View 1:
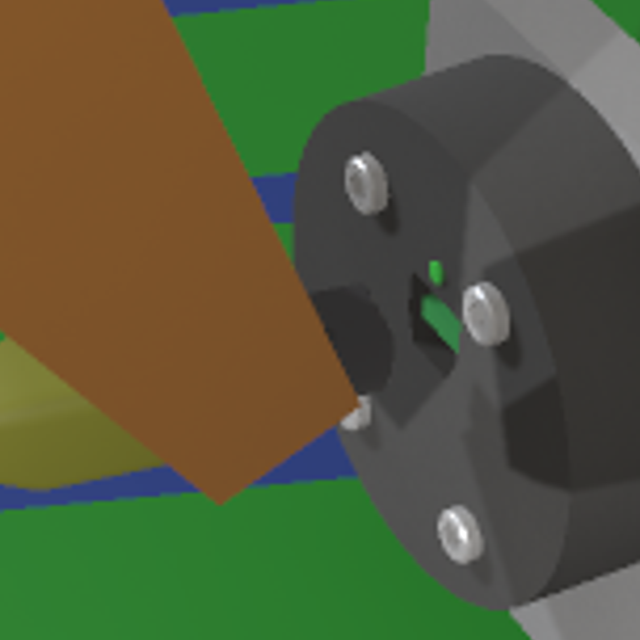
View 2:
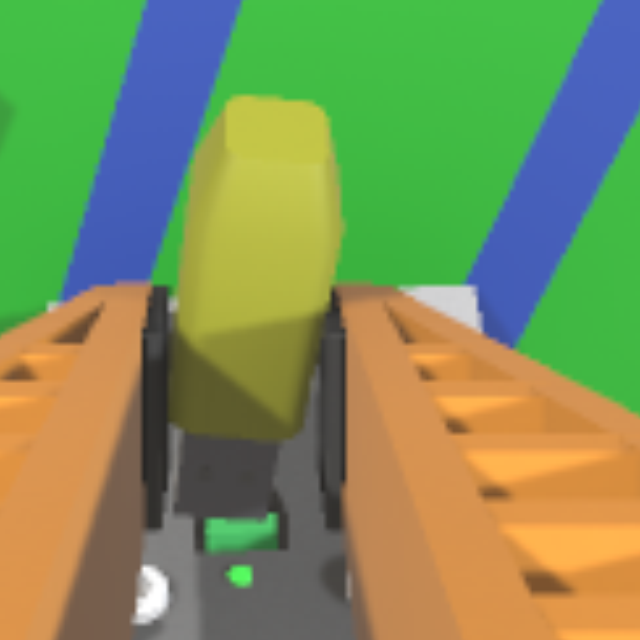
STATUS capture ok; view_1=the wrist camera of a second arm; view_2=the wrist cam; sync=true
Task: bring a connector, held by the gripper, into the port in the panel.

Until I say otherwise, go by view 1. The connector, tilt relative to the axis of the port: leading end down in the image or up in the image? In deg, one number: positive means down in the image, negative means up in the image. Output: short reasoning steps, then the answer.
Leading end at (378, 340)
30 mm back along its center line: (54, 407)
If it were straight, that would be at (75, 446)
The difference has a component of 43.7 px up in the image
At about 11.21 px/mm, that's 43.7 / 11.21 = 3.9 mm
Its rear end leans asin(3.9 / 30) = 7° that way, so its leading end points down in the image
Final answer: 7

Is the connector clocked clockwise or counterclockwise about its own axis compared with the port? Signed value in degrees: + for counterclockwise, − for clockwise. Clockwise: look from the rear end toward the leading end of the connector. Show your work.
Across its leading end, its midline runs from (375, 370) to (380, 309)
Matched to the port, that would run from (375, 370) to (380, 309)
So it's rolled about 0°
Final answer: 0

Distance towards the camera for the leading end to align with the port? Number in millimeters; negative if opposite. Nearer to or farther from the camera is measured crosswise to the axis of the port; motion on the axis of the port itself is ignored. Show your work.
View 1: leading end at (378, 340), port at (433, 328)
View 2: leading end at (219, 488), port at (240, 517)
Let g be the gap along the axis, d the offset away from view 1's camera, and s the offset downward in view 1
s ≈ -0.6 mm
In view 1 it looks 4.8 mm out along the axis: 0.91 g + 0.42 d = 4.8
In view 2 it looks -1.6 mm across the axis (right is positive): 0.74 d - 0.67 s = -1.6
Solving: g = 6.5 mm, d = -2.7 mm
Final answer: -2.7

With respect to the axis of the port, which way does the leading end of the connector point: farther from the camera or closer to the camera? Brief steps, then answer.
If it were straight, the connector would be seen about 66° from end-on
It's seen about 73° from end-on
Its rear end leans 73 - 66 = 7° farther from the camera, so its leading end points closer to the camera
Final answer: Closer
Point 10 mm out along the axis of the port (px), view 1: (335, 362)
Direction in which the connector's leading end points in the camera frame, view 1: [0.98, -0.21, 0.03]
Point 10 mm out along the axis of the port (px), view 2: (233, 440)
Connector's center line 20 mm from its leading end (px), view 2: (246, 319)
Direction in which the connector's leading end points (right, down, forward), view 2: [-0.12, 0.78, 0.62]
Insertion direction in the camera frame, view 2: [0.06, 0.78, 0.62]
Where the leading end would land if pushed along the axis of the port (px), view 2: (224, 539)
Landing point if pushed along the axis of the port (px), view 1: (443, 317)

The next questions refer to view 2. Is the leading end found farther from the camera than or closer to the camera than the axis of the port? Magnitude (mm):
2.3 mm closer

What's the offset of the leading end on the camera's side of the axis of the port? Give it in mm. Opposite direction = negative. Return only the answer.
2.3
